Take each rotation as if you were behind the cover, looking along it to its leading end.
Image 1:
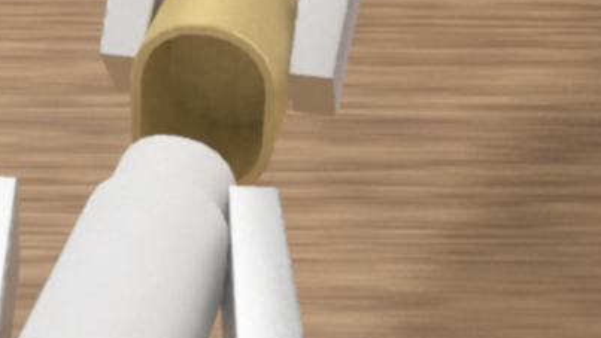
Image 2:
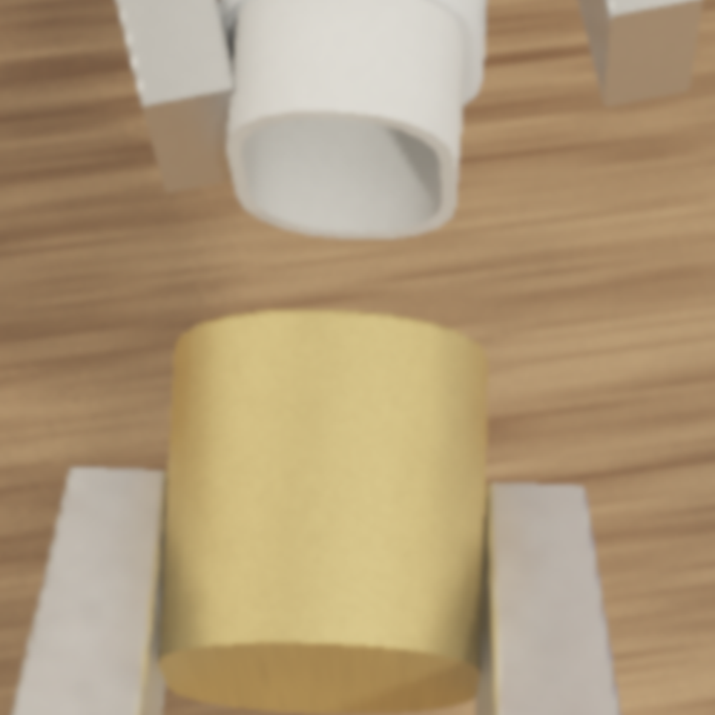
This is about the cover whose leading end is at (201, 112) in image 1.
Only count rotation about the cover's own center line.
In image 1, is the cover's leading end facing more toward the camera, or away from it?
toward
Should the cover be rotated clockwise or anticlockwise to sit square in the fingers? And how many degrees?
clockwise, 2 degrees
